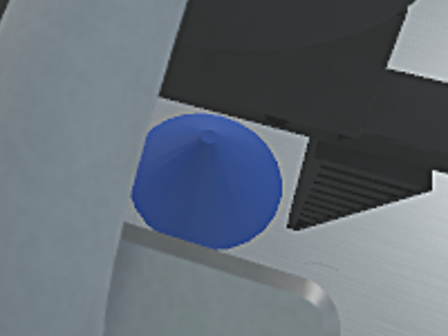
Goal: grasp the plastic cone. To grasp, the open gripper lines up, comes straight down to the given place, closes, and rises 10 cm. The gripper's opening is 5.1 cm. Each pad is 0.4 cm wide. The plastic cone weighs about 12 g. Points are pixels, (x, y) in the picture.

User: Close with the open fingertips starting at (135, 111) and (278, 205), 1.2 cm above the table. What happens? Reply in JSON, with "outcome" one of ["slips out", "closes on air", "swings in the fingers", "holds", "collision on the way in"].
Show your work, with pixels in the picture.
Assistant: Way in: clear.
The fingers overlap it by 0.8 cm from their tips.
They meet a corner or a slope.
That's too steep for friction to hold.
Answer: {"outcome": "slips out"}
